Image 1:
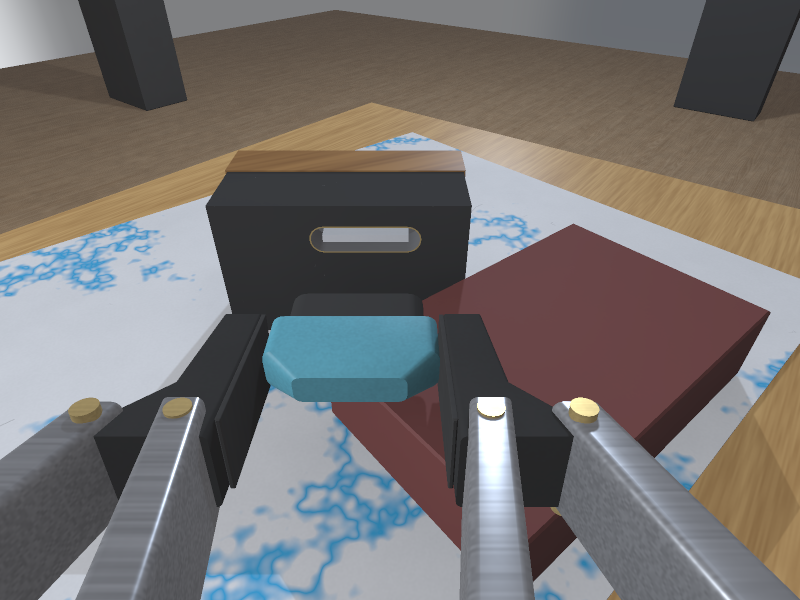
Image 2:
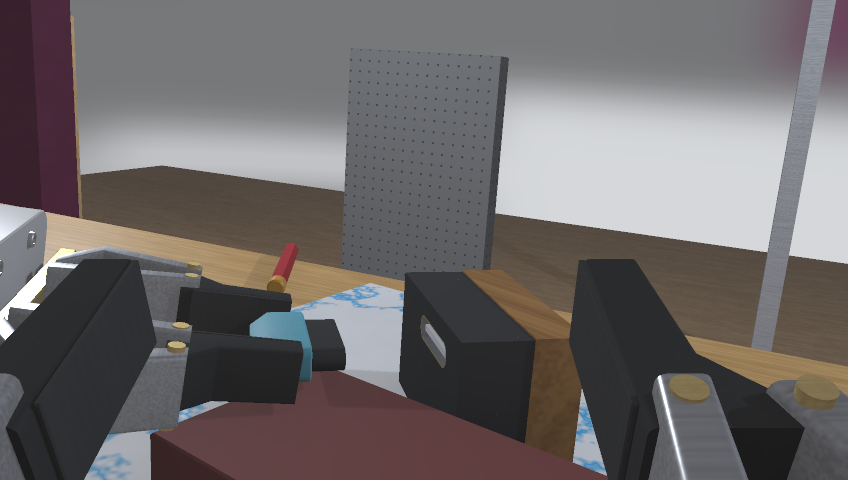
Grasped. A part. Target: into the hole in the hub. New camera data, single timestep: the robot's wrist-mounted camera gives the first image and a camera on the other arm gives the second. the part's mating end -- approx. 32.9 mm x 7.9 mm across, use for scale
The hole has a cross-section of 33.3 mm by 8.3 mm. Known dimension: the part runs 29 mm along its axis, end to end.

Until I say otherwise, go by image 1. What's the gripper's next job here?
It's lined up and straight, so push it straight in.
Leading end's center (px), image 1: x=358, y=305
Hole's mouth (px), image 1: x=365, y=239
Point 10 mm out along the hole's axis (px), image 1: x=363, y=257
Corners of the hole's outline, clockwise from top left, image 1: x=310, y=227, x=419, y=227, x=418, y=251, x=313, y=251
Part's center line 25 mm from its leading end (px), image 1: x=351, y=376
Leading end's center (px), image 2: x=339, y=343
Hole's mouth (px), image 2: x=432, y=340
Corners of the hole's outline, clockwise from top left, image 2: x=422, y=313, x=446, y=346, x=444, y=370, x=420, y=334
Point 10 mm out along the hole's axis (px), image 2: x=404, y=341
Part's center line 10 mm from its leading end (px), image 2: x=309, y=344
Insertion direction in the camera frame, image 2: [0.97, 0.01, 0.25]
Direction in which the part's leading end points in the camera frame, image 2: [0.97, 0.01, 0.25]
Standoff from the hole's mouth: 32.7 mm
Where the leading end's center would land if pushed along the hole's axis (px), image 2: x=432, y=340
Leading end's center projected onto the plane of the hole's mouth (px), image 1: x=365, y=240
